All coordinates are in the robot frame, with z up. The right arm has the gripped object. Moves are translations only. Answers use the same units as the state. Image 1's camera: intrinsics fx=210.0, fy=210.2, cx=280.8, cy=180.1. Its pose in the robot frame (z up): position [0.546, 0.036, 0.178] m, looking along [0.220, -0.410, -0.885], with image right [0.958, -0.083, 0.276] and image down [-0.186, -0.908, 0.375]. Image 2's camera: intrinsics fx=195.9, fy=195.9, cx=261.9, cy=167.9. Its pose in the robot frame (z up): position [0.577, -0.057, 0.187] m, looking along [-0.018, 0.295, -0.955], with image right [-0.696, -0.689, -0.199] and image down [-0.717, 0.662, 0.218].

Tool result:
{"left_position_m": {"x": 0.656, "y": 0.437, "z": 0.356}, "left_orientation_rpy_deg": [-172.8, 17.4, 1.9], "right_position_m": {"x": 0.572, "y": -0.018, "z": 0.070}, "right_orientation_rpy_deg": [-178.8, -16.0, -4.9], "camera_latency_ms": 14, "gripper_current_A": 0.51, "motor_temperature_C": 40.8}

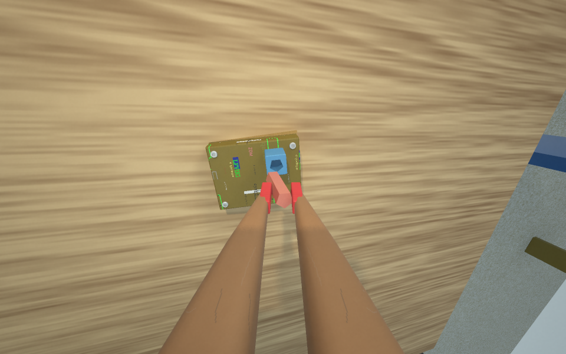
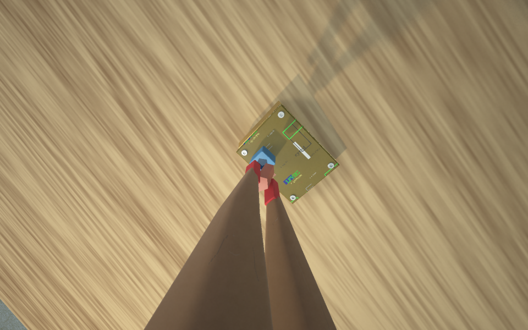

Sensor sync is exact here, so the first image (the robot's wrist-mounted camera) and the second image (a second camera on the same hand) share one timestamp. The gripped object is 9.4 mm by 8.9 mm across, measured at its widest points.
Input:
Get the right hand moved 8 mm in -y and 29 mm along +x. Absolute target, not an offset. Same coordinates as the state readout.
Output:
{"x": 0.601, "y": -0.026, "z": 0.070}
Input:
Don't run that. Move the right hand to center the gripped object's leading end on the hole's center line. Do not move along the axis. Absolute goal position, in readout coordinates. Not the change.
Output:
{"x": 0.576, "y": -0.014, "z": 0.071}
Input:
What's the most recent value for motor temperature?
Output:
40.8 C
